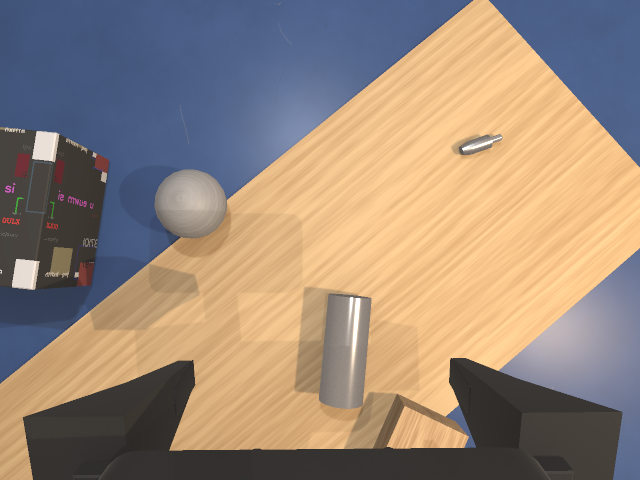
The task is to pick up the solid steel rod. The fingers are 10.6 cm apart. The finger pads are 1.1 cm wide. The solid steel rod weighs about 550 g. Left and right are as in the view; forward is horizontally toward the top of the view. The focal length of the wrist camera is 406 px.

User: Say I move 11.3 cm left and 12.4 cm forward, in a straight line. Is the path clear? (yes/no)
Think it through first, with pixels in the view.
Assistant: Path of the gripper's tip: (321, 371) to (64, 82)
Height above the table: 16.1 cm to 16.1 cm
Nothing is in the way.
Answer: yes
